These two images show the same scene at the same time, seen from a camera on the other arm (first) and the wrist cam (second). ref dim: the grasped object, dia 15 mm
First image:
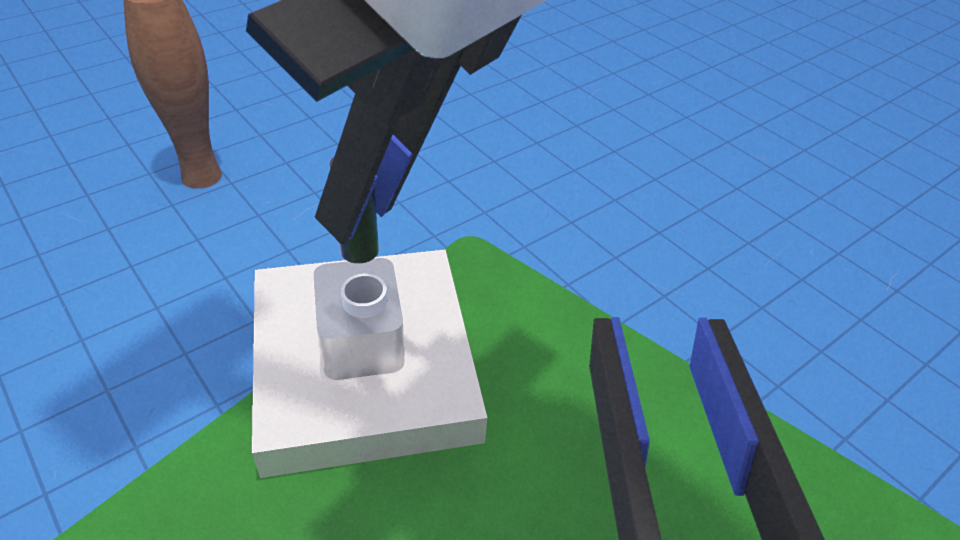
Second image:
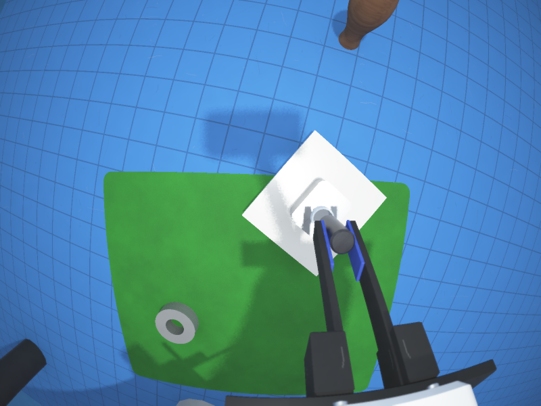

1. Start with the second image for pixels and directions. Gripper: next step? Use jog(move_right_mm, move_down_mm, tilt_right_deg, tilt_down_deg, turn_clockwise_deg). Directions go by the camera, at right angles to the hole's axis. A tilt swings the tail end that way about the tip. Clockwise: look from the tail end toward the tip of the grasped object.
jog(0.0, 0.0, 0, 0, 0)
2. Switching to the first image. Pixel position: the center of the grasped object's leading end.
(360, 252)
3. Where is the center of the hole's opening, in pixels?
(363, 289)
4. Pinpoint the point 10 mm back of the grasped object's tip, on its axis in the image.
(358, 233)
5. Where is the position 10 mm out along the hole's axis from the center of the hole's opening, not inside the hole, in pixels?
(362, 272)
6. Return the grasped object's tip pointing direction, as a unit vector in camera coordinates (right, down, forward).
[-0.04, 0.71, 0.70]
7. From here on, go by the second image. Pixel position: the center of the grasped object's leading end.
(328, 224)
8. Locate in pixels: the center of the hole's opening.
(323, 219)
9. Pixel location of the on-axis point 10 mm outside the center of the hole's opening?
(325, 221)
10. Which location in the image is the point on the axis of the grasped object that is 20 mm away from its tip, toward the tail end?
(334, 231)
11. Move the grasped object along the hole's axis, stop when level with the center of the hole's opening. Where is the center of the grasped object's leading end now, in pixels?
(323, 219)
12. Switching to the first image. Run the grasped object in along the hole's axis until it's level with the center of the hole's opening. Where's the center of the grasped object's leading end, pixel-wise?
(363, 289)
